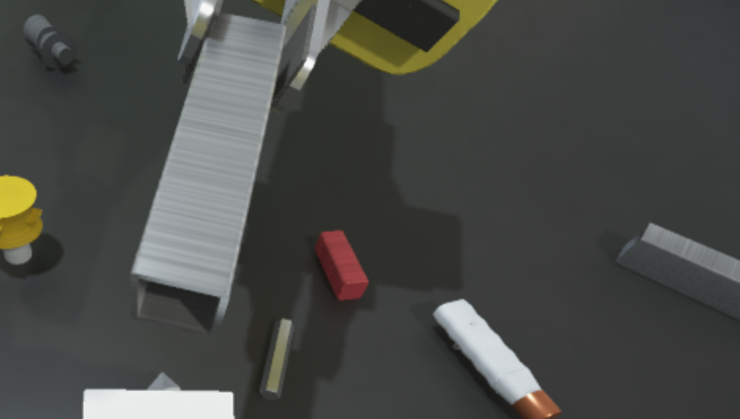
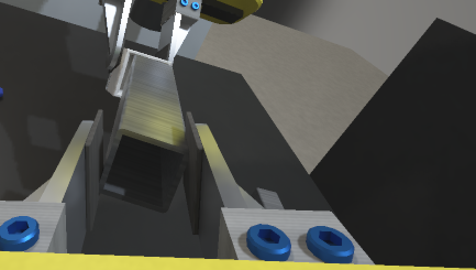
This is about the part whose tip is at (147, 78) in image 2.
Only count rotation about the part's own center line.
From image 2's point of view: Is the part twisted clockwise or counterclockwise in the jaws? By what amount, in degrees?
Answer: Clockwise, 18 deg
